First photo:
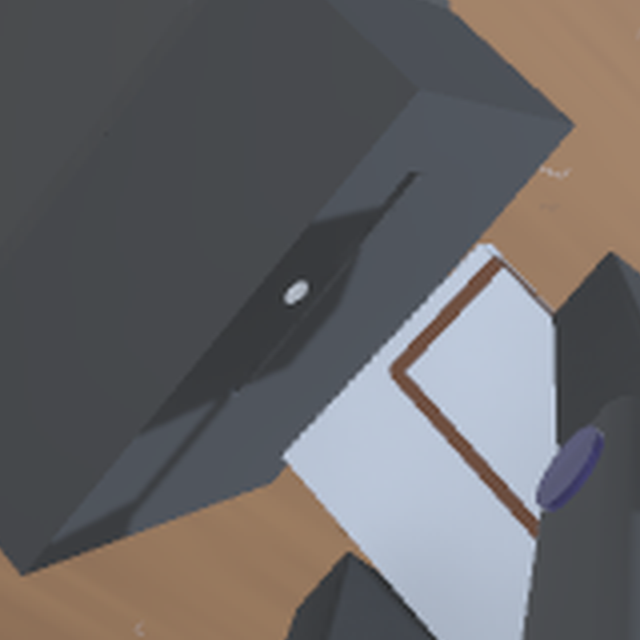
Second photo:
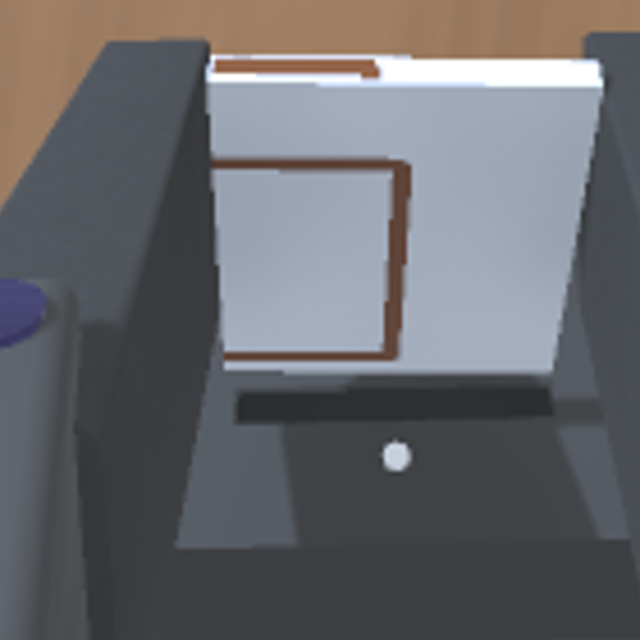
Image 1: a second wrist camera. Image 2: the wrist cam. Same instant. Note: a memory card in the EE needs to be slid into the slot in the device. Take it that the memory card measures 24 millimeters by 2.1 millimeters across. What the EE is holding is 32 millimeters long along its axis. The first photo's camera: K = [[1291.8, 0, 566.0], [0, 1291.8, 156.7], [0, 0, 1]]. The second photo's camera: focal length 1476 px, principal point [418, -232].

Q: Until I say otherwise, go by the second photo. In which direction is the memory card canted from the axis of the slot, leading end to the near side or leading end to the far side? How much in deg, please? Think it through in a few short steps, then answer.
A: If it were straight, the memory card would be seen about 30° from end-on
It's seen about 31° from end-on
Its rear end leans 31 - 30 = 1° to the far side, so its leading end points to the near side
=> 1 deg to the near side

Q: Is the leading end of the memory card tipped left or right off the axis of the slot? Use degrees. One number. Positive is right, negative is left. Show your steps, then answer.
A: Leading end at [388, 360]
30 mm back along its center line: [405, 90]
If it were straight, that would be at [383, 100]
The difference has a component of 22.4 px right
At about 16.25 px/mm, that's 22.4 / 16.25 = 1.4 mm
Its rear end leans asin(1.4 / 30) = 3° that way, so its leading end points left
=> -3

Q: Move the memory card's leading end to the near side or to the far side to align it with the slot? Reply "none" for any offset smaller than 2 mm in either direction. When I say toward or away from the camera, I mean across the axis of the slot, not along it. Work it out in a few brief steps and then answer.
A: The second photo: leading end at [388, 360], slot at [395, 402]
The first photo: leading end at [383, 349], slot at [322, 287]
Let g be the gap along the axis, d the offset away from the second photo's camera, and s the offset to the right in the second photo
s ≈ -0.4 mm
In the second photo it looks 2.9 mm out along the axis: 0.47 g + 0.88 d = 2.9
In the first photo it looks 6.9 mm out along the axis: 0.95 g + 0.29 d + 0.12 s = 6.9
Solving: g = 7.5 mm, d = -0.7 mm
=> none

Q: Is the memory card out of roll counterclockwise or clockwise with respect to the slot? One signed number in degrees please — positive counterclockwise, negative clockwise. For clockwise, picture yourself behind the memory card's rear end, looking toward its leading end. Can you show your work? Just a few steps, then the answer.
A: Across its leading end, its midline runs from [226, 359] to [550, 361]
Matched to the slot, that would run from [226, 359] to [550, 360]
So it's rolled about 0°
=> 0
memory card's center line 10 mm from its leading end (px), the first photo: [467, 443]
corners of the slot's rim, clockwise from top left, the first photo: [408, 174], [422, 175], [241, 393], [224, 397]
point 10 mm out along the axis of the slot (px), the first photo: [405, 374]
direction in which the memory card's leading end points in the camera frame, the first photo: [-0.68, -0.69, 0.23]
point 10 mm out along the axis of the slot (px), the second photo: [394, 332]
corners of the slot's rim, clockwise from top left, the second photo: [239, 389], [551, 383], [554, 414], [236, 421]
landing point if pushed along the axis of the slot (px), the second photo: [390, 411]
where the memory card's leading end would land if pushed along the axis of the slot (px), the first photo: [321, 284]

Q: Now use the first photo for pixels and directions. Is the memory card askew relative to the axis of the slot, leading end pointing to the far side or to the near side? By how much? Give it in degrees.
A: 2 deg to the near side

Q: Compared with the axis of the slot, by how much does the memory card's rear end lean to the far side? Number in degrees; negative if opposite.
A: 2
